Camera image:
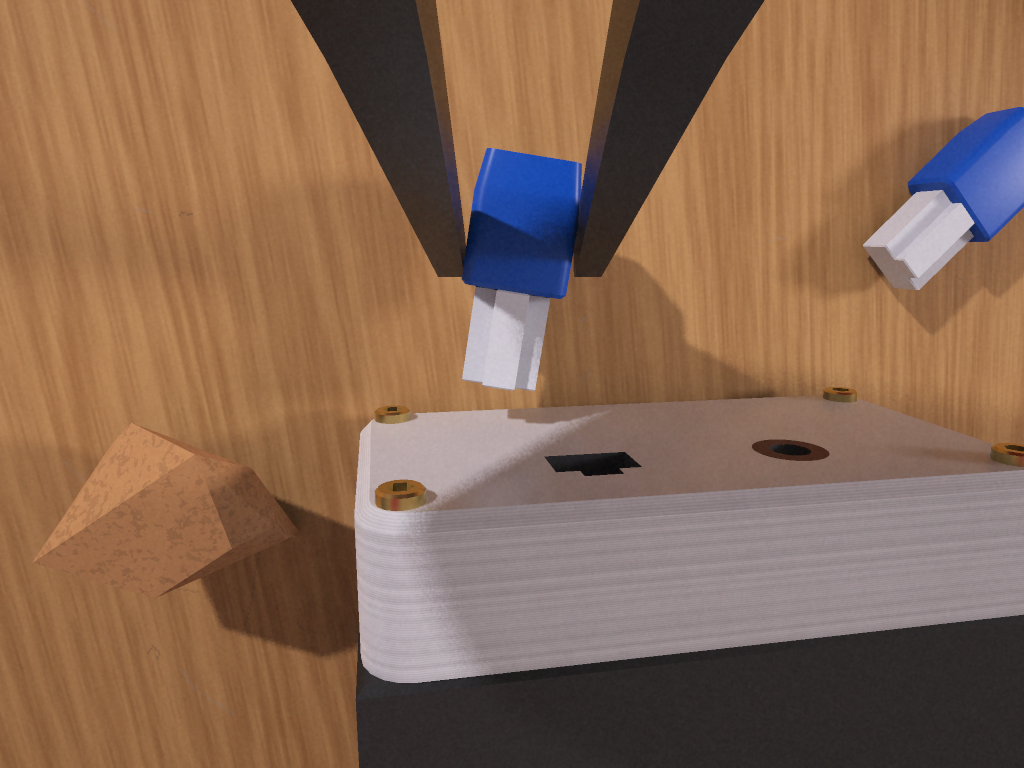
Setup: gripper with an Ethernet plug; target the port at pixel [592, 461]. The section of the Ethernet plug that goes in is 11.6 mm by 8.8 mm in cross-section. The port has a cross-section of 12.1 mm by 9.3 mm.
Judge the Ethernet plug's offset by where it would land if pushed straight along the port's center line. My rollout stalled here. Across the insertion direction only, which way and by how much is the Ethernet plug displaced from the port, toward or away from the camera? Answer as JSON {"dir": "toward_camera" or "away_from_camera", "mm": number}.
{"dir": "away_from_camera", "mm": 17.5}
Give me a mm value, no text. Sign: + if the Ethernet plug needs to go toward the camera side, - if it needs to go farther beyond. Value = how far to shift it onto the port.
17.5
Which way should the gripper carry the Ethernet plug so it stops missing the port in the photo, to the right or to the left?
It should carry it to the right.
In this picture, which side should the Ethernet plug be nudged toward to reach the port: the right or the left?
It should be nudged toward the right.
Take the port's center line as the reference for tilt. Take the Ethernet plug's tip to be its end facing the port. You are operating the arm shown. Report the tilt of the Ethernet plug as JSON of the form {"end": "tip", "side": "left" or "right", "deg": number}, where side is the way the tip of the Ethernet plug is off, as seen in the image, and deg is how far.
{"end": "tip", "side": "left", "deg": 9}
